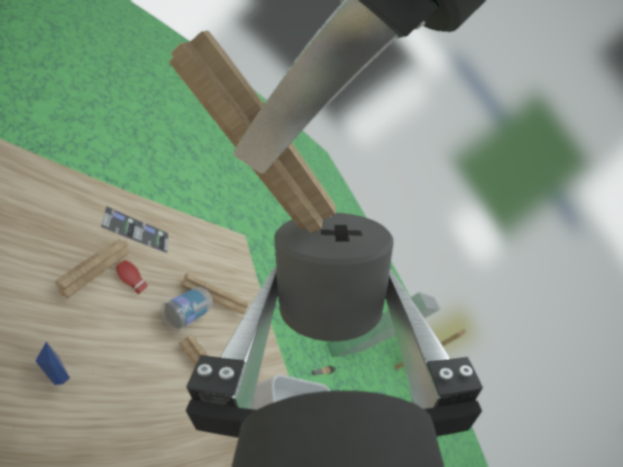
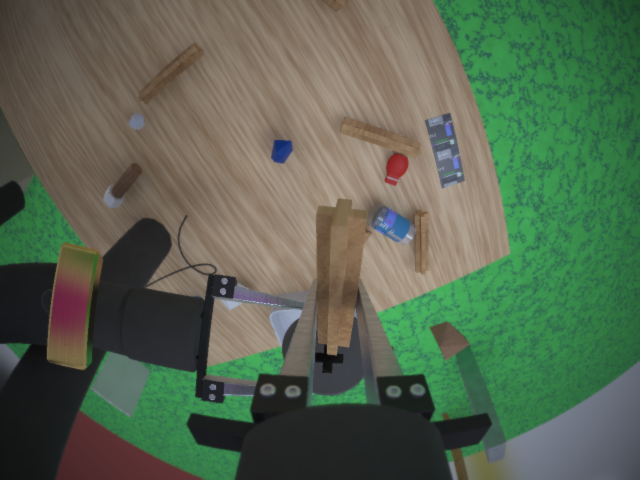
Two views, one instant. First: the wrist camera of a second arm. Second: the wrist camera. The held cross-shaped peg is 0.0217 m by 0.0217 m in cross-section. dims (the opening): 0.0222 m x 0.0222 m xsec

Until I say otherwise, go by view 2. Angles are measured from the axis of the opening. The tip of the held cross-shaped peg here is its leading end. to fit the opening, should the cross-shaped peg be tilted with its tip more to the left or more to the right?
left
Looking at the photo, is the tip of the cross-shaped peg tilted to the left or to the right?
To the right.
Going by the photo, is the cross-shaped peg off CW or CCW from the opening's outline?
It's off 8.5° CW.
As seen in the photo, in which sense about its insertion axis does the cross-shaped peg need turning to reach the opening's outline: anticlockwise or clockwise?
anticlockwise
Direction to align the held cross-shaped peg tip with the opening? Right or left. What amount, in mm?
left, 2.7 mm
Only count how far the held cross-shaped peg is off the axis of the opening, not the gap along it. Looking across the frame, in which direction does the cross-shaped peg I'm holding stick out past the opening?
To the right.
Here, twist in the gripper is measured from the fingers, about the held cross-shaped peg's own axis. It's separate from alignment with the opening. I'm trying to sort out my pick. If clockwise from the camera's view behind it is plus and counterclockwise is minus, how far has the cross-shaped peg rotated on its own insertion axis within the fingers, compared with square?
8.5°
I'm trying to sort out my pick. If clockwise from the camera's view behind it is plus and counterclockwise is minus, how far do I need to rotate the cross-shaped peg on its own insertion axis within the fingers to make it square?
-8.5°
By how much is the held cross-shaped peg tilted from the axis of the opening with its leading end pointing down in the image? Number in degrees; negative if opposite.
+32.6
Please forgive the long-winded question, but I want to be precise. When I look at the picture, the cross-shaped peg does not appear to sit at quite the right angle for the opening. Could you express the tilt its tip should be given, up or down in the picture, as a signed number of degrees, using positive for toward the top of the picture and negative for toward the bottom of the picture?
+32.6°
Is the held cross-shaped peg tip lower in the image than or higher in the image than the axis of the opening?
higher
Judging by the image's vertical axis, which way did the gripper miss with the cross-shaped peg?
Up
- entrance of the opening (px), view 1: [341, 232]
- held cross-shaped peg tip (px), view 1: [318, 218]
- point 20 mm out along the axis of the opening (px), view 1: [342, 196]
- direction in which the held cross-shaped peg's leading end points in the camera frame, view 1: [0.53, 0.69, 0.49]
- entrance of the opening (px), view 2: [328, 358]
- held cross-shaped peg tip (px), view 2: [334, 341]
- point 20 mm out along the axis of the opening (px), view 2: [334, 360]
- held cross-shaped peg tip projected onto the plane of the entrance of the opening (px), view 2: [331, 341]
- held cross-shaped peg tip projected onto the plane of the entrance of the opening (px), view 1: [318, 231]
